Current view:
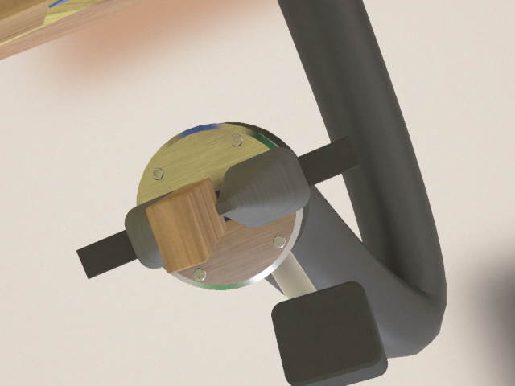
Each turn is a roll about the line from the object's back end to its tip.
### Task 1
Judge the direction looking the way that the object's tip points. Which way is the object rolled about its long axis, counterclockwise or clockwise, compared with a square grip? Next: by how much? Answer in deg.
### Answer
counterclockwise, 4.5 deg
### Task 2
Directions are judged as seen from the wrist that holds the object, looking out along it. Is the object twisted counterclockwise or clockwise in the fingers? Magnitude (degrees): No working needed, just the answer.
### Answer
counterclockwise, 4.5 deg
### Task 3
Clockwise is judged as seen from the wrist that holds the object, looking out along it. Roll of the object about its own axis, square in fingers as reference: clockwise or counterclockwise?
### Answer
counterclockwise
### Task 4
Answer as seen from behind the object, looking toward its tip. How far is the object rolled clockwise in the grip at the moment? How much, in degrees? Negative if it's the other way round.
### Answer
-4.5
